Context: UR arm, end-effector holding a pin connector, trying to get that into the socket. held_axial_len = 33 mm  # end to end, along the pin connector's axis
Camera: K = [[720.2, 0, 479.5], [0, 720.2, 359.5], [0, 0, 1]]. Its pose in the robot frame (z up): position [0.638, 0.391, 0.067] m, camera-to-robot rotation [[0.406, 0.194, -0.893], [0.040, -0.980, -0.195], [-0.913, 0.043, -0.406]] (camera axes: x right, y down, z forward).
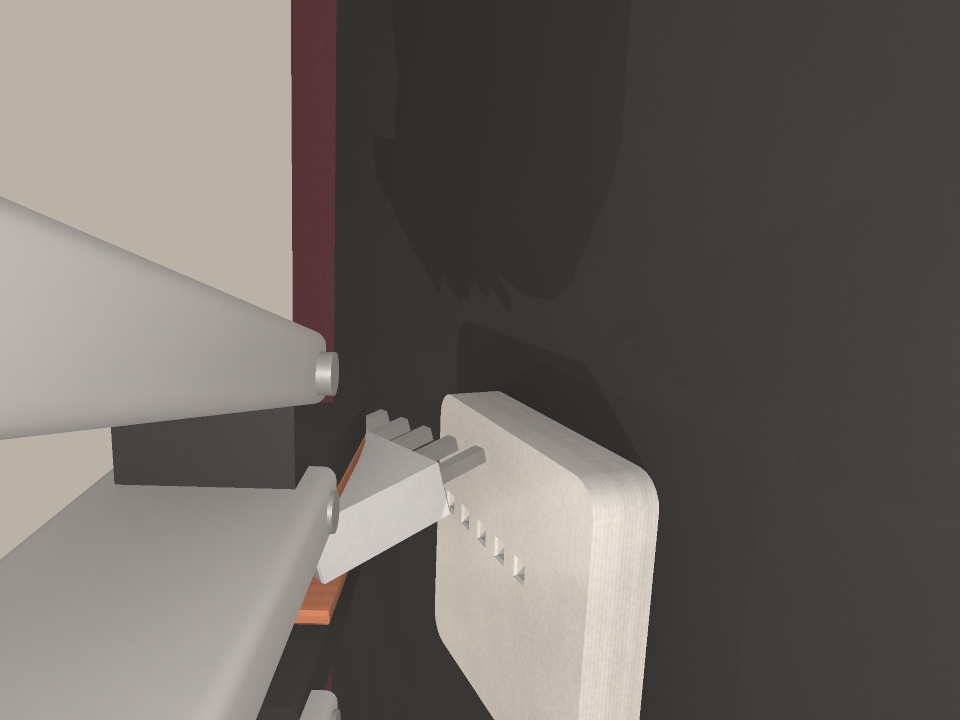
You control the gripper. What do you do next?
Swing the pin connector's tail end 18.8° up in the image and 6.5° farther from the camera, pivoting on its leading end. Move the pin connector 19.7 mm down in the image and 6.7 mm farther from the camera. Then push it straight in.

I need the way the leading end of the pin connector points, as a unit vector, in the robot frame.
[-0.22, 0.26, -0.94]

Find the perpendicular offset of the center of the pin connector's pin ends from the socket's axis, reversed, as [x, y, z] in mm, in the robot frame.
[1.4, -20.7, 0.0]

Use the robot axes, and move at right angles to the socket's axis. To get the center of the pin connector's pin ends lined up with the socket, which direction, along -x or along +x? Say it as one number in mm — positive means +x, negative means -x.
+1.4

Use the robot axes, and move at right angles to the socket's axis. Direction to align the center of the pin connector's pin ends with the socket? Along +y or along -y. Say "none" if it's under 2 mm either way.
-y

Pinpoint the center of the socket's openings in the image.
(481, 533)

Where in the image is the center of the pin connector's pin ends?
(428, 432)

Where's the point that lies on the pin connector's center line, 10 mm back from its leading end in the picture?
(381, 454)

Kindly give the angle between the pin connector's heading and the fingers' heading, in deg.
54.8°

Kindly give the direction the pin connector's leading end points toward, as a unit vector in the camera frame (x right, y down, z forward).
[0.78, -0.33, 0.53]

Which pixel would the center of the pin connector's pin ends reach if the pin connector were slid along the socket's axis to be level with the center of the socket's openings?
(482, 427)

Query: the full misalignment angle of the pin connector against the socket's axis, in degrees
19.8°
